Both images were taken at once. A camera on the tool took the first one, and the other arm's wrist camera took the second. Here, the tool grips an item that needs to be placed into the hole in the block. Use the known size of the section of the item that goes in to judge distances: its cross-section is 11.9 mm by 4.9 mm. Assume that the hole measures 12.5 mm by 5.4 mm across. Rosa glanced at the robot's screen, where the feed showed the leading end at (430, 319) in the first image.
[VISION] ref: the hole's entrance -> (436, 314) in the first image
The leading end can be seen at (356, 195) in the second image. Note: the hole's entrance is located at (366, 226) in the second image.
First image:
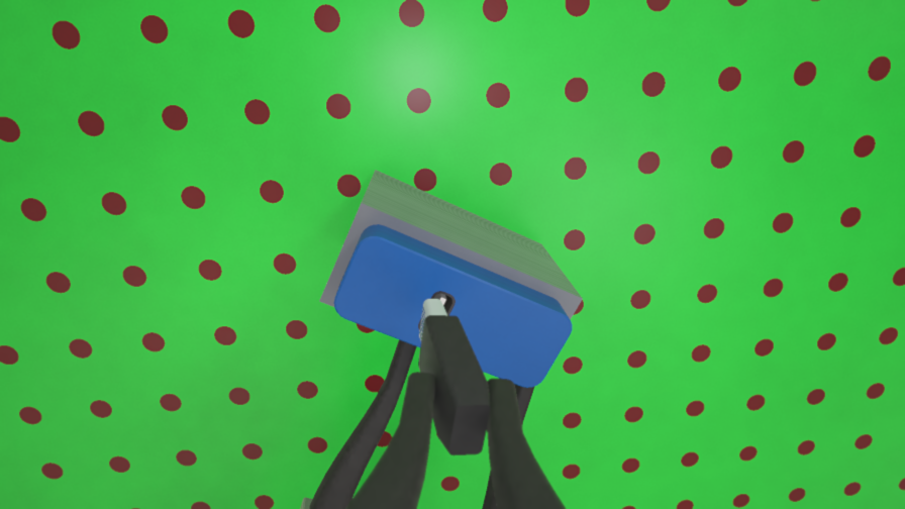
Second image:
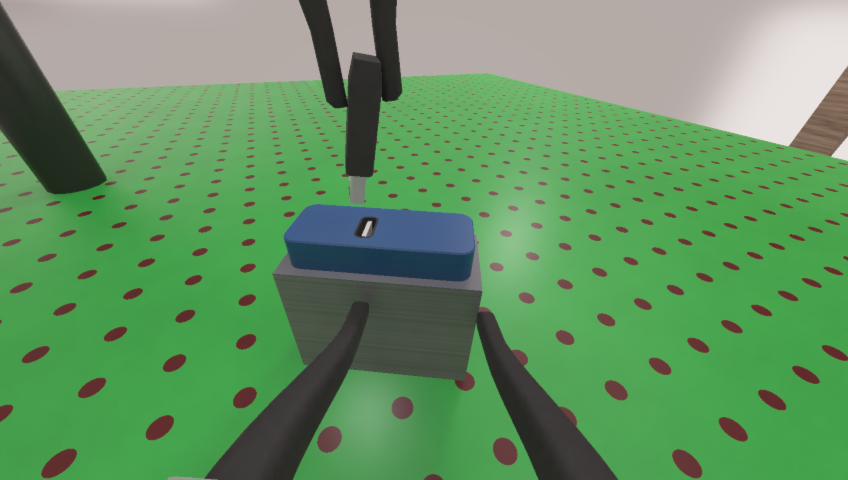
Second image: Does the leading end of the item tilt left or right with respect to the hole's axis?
left
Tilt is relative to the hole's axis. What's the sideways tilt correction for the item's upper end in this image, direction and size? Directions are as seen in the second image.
Left, 9°
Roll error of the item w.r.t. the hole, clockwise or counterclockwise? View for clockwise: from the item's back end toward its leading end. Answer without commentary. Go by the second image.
counterclockwise
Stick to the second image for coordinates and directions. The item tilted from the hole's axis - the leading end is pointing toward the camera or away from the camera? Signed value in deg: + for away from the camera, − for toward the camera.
3
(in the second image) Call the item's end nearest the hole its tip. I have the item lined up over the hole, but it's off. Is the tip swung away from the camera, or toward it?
Away from the camera.
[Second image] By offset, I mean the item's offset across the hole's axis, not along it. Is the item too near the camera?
No
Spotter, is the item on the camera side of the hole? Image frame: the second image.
No
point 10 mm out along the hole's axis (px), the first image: (438, 330)
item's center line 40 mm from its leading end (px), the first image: (467, 424)
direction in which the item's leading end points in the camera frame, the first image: [-0.21, -0.39, 0.90]
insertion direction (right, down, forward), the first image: [-0.07, -0.33, 0.94]
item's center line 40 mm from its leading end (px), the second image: (365, 64)
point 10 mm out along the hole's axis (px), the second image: (364, 202)
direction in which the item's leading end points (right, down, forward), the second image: [-0.18, 0.79, 0.59]
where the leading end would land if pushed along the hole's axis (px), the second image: (359, 222)
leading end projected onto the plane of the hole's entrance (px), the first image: (429, 301)
